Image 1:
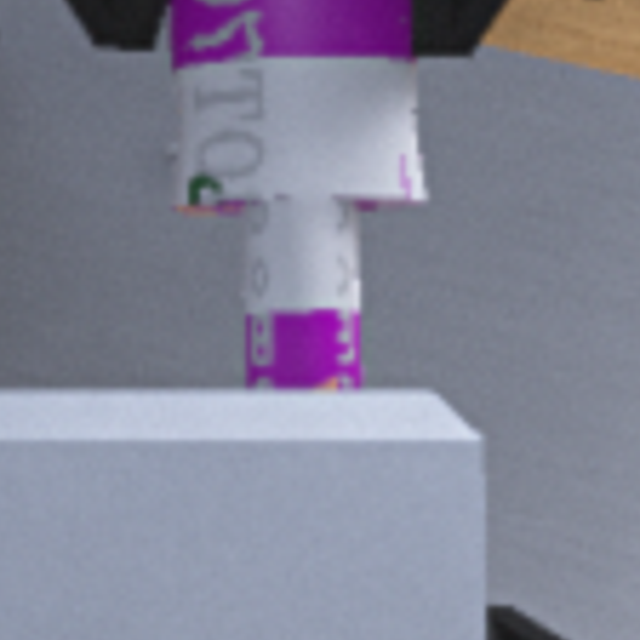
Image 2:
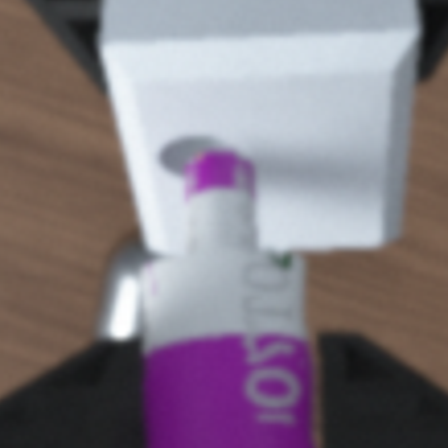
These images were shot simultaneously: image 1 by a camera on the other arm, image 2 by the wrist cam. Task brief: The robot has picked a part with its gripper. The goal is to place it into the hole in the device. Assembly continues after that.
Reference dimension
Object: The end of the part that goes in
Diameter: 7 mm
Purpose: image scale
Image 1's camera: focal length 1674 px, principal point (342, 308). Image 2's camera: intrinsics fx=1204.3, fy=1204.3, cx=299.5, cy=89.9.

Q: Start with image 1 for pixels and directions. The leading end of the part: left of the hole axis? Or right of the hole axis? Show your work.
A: Tip at (304, 392), hole at (336, 396)
Gap along the axis ≈ 0.3 mm
Pushed straight in, it lands at (304, 396)
Its miss has a component of 32.1 px left
Scale that way ≈ 16.71 px/mm
Offset = 32.1 / 16.71 = 1.9 mm
Answer: left

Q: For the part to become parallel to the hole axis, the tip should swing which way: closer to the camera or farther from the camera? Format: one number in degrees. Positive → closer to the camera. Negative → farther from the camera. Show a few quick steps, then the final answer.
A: Tip at (304, 392)
20 mm back along its center line: (294, 65)
If it were straight, that would be at (305, 64)
The difference has a component of 0.3 px farther from the camera
At about 3.5 px/mm, that's 0.3 / 3.5 = 0.1 mm
Its tail end leans asin(0.1 / 20) = 0° that way
Answer: 0

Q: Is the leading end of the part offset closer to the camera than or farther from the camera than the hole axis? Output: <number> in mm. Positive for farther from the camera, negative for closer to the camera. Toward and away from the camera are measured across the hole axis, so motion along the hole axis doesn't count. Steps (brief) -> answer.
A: Image 1: tip at (304, 392), hole at (336, 396)
Image 2: tip at (219, 168), hole at (198, 158)
Let g be the gap along the axis, d the offset away from image 1's camera, and s the offset to the right in image 1
s ≈ -1.9 mm
In image 1 it looks 0.2 mm out along the axis: 1.0 g - 0.02 d = 0.2
In image 2 it looks 1.0 mm out along the axis: 0.83 g + 0.56 d + 0.06 s = 1.0
Solving: g = 0.2 mm, d = 1.6 mm
Answer: 1.6
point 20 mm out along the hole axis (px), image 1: (336, 63)
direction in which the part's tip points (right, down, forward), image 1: [0.03, 1.00, -0.07]
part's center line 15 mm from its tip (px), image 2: (224, 304)
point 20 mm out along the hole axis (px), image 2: (196, 345)
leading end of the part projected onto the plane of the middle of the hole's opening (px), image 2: (219, 166)

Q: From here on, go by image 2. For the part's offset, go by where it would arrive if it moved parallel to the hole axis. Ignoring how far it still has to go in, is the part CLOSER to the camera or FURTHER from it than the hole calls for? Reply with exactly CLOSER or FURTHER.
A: FURTHER
